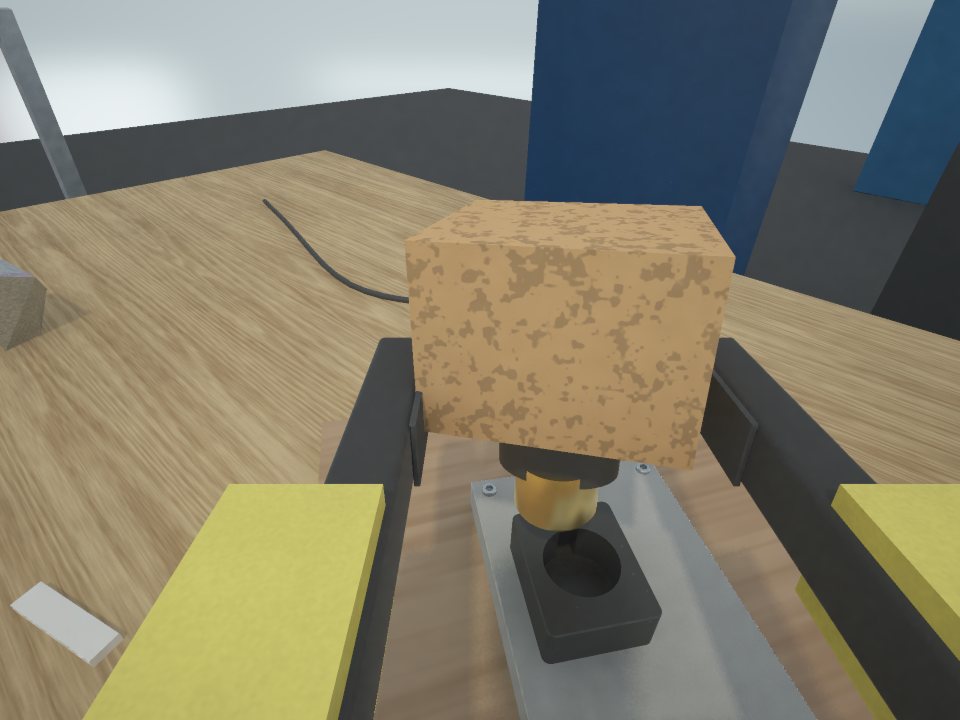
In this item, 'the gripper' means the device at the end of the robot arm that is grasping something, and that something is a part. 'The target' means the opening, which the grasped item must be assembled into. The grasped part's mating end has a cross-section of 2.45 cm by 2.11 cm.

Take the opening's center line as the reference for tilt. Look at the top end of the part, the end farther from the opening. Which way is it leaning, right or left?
Left

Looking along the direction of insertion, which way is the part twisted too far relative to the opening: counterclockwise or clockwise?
clockwise

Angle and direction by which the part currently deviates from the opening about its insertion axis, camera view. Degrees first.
27° clockwise

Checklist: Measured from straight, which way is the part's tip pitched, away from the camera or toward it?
The tip is pitched 8° toward the camera.

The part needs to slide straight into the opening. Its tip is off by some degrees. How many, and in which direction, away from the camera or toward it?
8 degrees, toward the camera.

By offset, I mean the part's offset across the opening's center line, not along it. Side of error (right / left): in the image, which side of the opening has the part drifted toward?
Left

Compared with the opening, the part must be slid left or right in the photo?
Right

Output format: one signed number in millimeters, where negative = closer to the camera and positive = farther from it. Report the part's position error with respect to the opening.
1

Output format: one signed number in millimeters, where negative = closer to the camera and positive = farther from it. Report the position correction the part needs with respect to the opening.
-1
